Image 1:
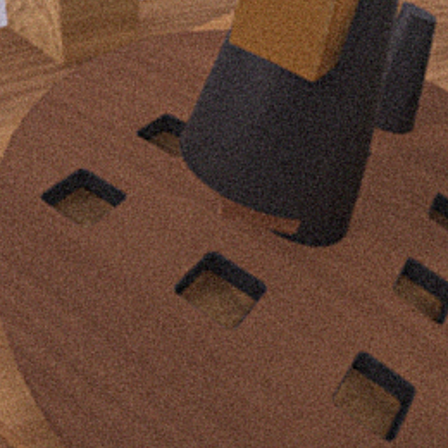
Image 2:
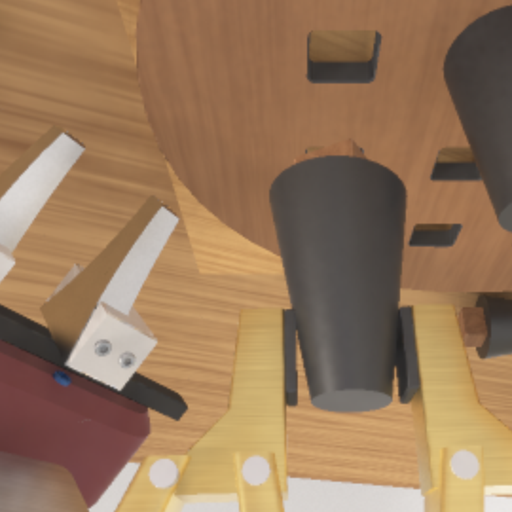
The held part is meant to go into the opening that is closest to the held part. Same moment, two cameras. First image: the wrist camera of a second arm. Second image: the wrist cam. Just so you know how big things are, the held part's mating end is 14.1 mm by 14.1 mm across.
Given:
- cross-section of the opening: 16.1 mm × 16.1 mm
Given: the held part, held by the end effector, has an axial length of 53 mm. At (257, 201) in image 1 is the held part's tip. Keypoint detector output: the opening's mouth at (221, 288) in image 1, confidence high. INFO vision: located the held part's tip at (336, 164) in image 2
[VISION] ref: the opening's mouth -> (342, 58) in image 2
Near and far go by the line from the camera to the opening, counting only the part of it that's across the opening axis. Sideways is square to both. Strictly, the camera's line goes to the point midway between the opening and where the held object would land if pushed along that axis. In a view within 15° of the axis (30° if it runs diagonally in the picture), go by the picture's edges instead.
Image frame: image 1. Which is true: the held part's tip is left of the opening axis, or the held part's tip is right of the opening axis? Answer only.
Right

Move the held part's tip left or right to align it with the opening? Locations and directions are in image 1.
Left

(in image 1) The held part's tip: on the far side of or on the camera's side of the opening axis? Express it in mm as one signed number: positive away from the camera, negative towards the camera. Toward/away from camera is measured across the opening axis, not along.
-2.6

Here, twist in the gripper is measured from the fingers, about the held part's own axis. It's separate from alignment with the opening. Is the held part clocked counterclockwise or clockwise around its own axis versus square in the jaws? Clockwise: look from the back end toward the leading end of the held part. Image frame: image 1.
Counterclockwise

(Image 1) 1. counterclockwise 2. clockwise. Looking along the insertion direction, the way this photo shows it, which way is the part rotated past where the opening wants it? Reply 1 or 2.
1

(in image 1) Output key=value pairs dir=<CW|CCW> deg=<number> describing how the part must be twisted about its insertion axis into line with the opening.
dir=CW deg=28.1

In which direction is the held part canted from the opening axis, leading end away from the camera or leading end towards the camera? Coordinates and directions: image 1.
Towards

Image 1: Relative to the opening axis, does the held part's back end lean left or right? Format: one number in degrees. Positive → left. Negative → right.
-0.5
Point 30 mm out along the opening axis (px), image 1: (256, 191)
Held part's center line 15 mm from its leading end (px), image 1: (281, 134)
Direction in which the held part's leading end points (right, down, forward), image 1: [-0.09, 0.65, 0.75]
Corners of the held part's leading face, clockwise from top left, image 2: (294, 157), (351, 137), (375, 170), (321, 187)
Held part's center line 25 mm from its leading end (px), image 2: (342, 265)
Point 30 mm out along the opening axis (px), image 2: (346, 160)
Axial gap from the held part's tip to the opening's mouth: 29.9 mm
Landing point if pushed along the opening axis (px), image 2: (332, 63)
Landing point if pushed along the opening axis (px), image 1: (222, 297)
